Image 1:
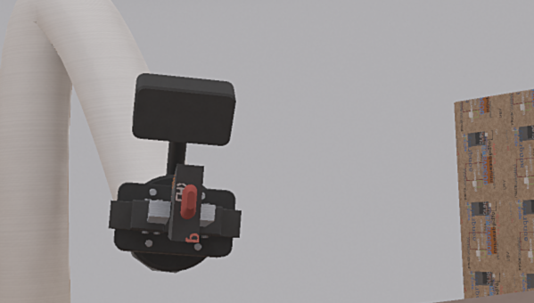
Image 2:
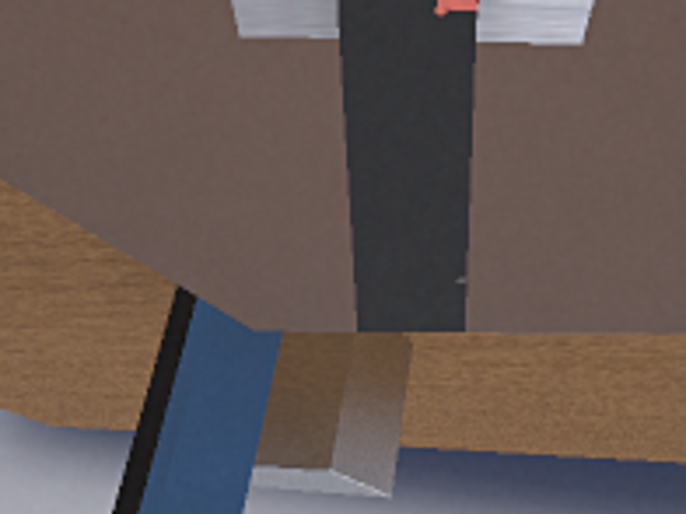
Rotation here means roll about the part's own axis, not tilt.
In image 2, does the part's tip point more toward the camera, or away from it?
away

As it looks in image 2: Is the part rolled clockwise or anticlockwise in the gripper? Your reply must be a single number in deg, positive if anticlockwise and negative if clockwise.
0.0
